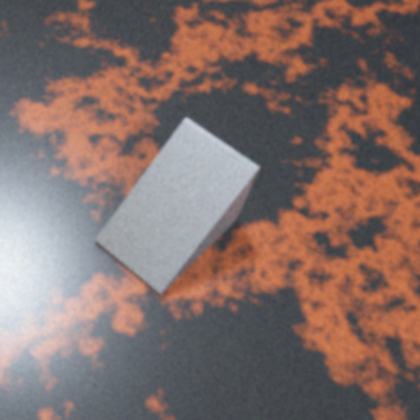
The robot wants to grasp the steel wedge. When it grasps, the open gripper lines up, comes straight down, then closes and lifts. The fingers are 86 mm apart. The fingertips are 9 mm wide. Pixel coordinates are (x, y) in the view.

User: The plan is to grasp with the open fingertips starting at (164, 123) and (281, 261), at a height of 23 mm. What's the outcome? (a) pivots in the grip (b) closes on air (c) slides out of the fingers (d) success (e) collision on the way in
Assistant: d
